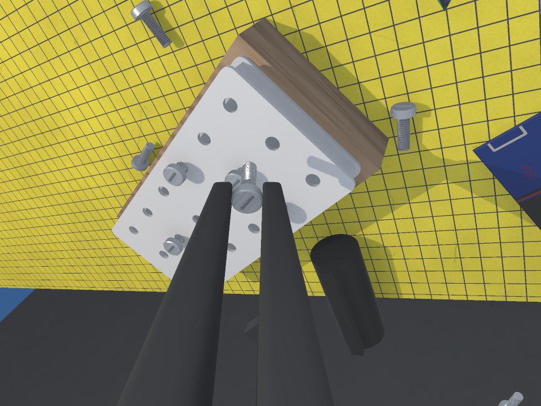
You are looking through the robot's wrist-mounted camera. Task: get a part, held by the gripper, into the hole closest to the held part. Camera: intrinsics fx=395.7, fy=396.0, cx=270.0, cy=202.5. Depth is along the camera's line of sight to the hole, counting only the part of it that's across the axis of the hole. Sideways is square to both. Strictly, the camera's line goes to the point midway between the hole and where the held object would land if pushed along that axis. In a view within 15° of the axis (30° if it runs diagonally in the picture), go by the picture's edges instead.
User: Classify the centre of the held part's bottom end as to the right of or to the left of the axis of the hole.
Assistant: Left
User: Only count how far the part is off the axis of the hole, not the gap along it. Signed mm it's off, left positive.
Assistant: 2 mm
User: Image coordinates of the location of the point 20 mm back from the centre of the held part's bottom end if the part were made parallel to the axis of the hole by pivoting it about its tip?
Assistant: [228, 195]
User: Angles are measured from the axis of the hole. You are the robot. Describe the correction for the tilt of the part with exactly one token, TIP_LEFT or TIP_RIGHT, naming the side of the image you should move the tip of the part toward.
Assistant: TIP_RIGHT
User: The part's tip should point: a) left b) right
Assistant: b
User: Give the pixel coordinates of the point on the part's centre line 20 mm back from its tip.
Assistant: [247, 198]
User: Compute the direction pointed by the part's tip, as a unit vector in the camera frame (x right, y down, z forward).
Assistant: [0.00, -0.63, 0.77]
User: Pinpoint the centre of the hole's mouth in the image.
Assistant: [272, 143]
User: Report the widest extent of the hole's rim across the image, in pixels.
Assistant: 16 px
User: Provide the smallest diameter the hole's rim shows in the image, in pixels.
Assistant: 13 px
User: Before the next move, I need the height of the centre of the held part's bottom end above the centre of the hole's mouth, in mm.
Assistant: 22 mm
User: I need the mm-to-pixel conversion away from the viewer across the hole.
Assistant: 1.8
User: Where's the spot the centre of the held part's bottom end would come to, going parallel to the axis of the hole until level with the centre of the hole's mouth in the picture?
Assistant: [269, 141]
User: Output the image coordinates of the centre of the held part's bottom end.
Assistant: [249, 167]
